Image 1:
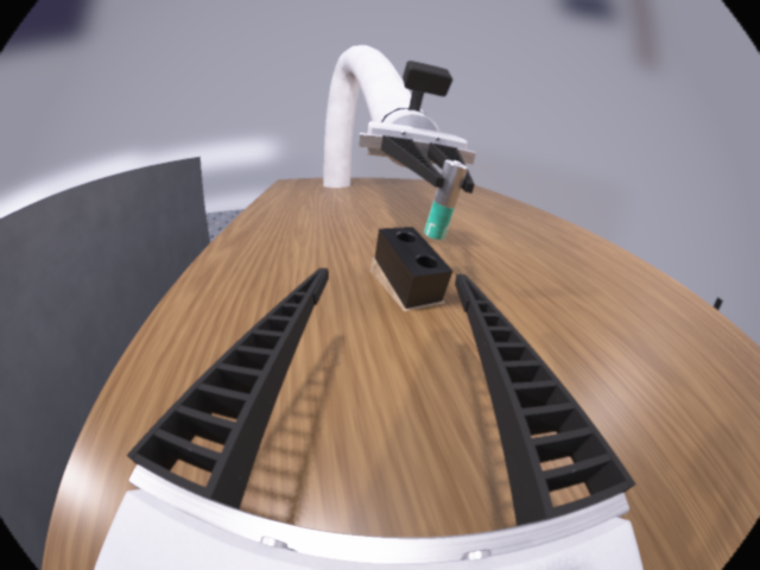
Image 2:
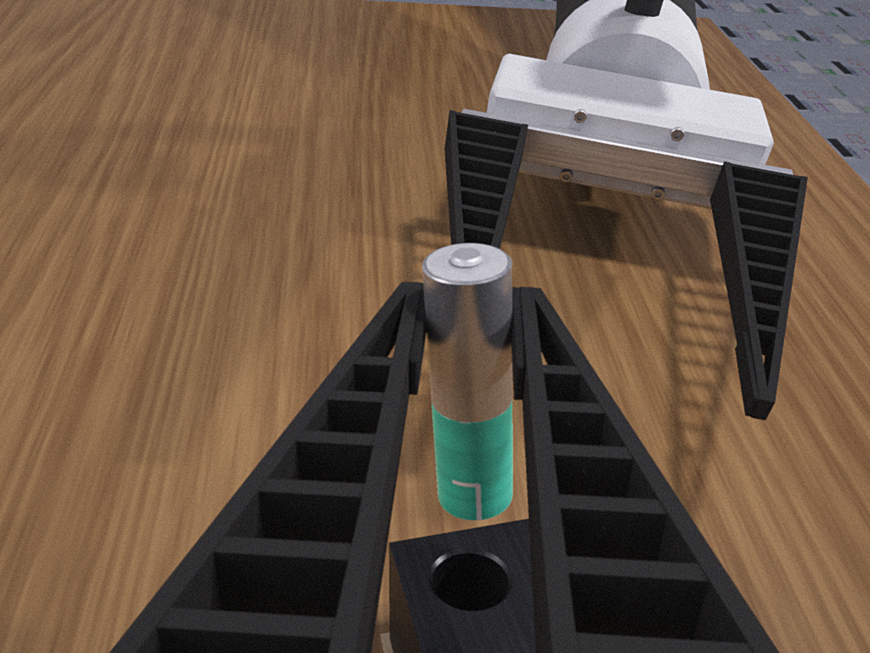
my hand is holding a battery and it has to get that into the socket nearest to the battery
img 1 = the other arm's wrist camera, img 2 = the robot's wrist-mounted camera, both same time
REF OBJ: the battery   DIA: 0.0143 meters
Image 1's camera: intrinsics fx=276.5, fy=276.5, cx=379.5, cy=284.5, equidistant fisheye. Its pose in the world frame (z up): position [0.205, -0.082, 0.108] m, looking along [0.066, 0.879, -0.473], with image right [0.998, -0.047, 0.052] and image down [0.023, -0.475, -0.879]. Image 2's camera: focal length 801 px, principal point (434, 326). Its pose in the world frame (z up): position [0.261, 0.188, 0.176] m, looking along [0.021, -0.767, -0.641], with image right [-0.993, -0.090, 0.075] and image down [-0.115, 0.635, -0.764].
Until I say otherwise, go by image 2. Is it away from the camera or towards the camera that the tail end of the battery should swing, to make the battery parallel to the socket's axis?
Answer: Away
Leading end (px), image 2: (475, 494)
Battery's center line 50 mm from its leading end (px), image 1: (456, 163)
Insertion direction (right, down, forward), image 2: [-0.02, 0.88, 0.47]
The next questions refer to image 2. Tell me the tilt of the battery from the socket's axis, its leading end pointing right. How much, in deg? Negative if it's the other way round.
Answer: 4
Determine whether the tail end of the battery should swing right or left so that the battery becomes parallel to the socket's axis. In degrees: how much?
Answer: Right, 4°
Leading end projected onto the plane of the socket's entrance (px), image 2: (470, 577)
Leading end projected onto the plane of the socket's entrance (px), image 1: (427, 261)
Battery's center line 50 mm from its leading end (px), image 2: (466, 261)
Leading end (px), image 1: (434, 235)
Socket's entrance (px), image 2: (470, 578)
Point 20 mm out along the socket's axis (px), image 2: (474, 502)
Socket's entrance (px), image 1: (427, 261)
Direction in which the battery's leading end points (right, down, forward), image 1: [-0.20, 0.79, 0.57]
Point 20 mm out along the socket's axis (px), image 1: (433, 237)
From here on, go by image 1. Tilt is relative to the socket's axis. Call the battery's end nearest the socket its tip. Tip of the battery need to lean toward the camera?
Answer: No
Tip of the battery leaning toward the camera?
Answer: Yes
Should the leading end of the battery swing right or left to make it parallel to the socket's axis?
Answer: Right
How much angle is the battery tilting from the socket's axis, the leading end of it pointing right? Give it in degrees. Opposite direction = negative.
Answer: -3
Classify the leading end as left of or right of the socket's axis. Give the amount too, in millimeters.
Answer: Right, 0.1 mm
